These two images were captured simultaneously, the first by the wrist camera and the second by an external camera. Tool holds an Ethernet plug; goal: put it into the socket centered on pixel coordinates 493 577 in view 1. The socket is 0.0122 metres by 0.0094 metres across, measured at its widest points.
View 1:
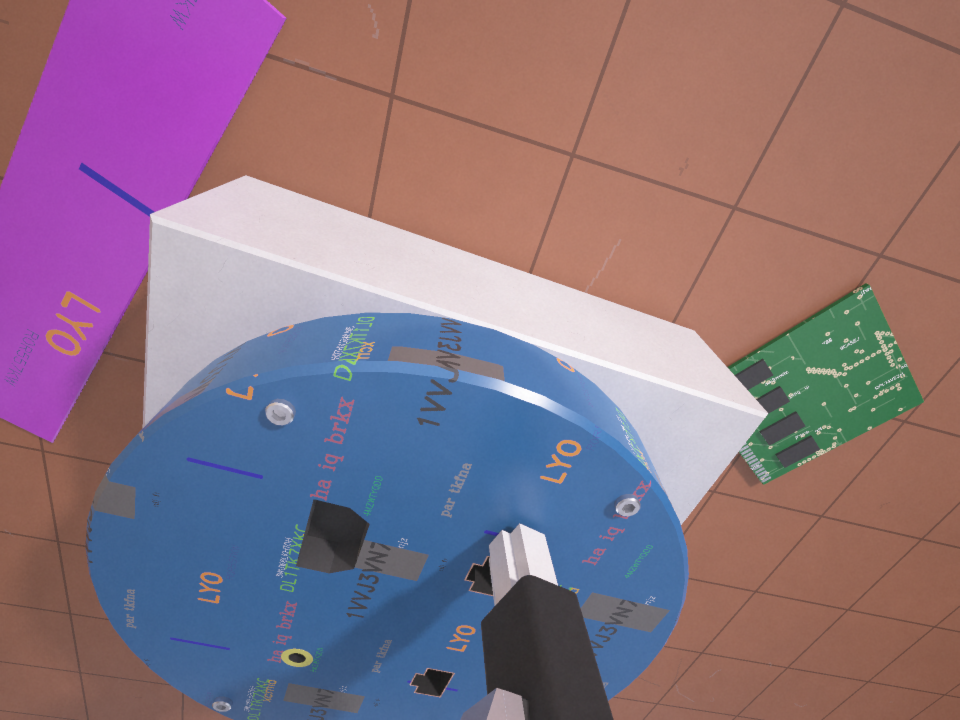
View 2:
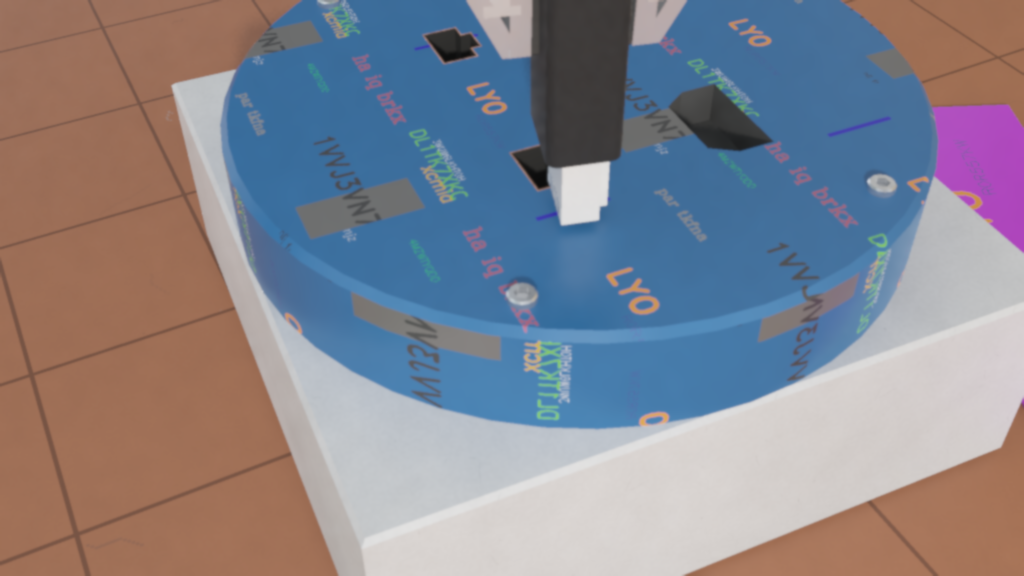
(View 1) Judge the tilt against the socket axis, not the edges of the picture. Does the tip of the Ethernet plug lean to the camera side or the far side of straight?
It leans to the far side, by 3°.

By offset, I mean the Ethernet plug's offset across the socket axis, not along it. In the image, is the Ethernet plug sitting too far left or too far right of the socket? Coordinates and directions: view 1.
Right

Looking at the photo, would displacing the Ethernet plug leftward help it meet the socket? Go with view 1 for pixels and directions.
Yes

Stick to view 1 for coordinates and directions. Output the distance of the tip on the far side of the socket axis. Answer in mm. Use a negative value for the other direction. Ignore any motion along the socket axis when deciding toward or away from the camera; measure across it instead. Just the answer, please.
-12.1

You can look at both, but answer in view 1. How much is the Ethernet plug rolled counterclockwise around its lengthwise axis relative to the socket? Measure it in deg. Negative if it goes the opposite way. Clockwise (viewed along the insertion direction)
-14

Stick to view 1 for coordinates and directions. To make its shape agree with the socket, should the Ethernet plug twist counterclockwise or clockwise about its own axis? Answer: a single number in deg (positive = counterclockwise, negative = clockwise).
14

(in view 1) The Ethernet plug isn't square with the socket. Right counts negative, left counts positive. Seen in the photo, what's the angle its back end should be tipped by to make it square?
4°

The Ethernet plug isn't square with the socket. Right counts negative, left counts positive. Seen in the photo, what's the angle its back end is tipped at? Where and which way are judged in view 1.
-4°
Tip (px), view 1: [516, 545]
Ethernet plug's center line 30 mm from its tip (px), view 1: [543, 690]
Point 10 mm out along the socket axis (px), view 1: [495, 618]
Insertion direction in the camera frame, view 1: [-0.01, -0.49, 0.87]
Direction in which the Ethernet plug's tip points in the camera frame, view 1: [-0.08, -0.44, 0.89]
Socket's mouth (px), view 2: [542, 166]
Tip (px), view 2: [572, 200]
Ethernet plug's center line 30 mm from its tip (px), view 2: [577, 62]
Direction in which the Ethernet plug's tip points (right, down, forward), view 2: [0.02, 0.67, 0.74]
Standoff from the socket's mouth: 1.7 mm
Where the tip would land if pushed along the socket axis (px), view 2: [572, 208]
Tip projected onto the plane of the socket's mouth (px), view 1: [515, 539]

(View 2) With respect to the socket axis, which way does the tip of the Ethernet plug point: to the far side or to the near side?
Far side

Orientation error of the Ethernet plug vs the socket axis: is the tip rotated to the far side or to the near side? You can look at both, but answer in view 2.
Far side
